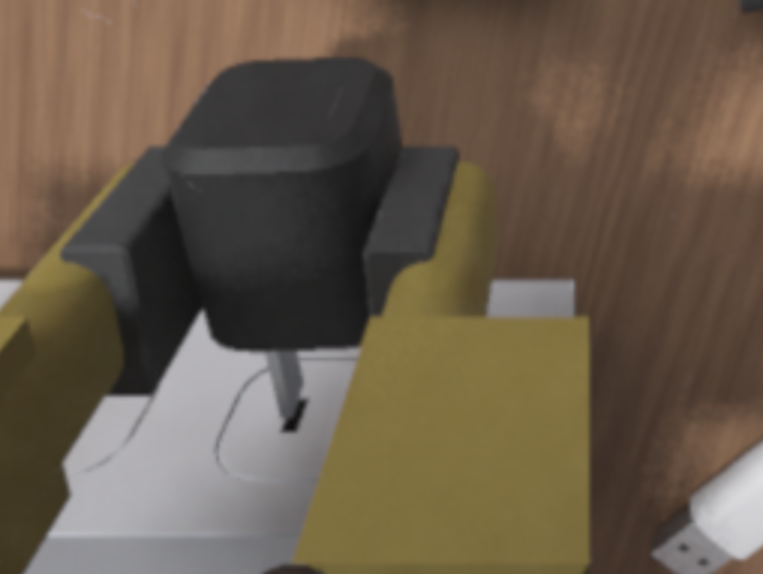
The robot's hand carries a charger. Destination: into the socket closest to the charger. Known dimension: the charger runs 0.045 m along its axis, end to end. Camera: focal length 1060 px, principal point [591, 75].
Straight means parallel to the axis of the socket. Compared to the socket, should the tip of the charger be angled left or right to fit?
Left.
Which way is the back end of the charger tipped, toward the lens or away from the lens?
Toward the lens
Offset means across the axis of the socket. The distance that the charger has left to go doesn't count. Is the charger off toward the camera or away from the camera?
toward the camera
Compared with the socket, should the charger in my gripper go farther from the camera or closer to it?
It should go farther from the camera.
